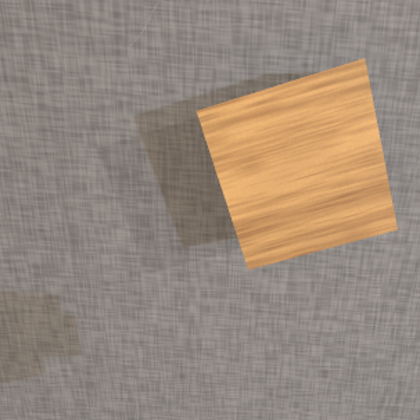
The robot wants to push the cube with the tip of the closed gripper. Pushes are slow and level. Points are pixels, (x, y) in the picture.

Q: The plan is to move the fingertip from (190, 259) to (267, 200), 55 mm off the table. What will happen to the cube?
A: It slides along with almost no turn.
